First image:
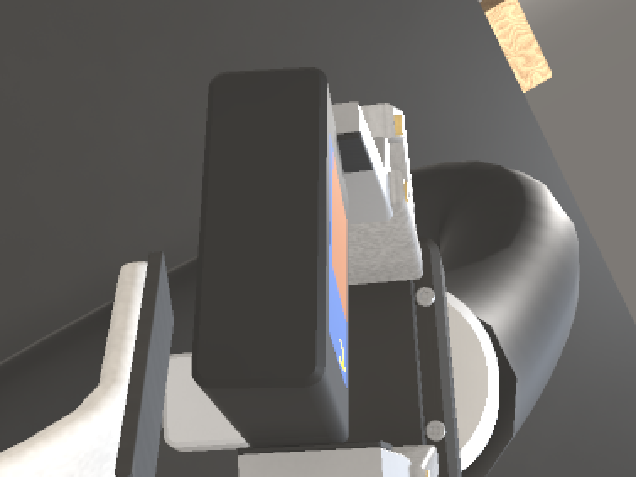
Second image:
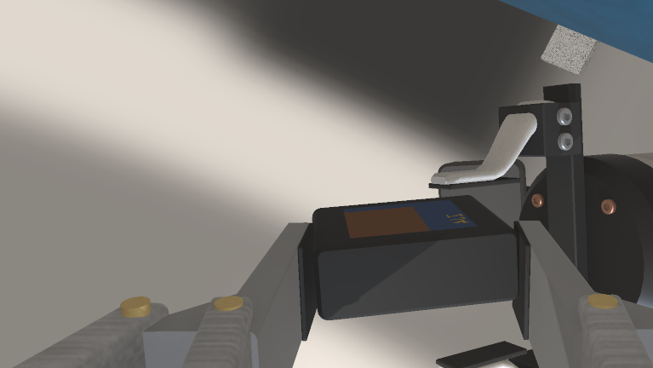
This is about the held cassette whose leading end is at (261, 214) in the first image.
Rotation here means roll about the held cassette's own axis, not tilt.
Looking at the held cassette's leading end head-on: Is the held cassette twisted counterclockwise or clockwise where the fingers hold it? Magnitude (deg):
clockwise, 3°
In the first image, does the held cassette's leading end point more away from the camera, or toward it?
toward
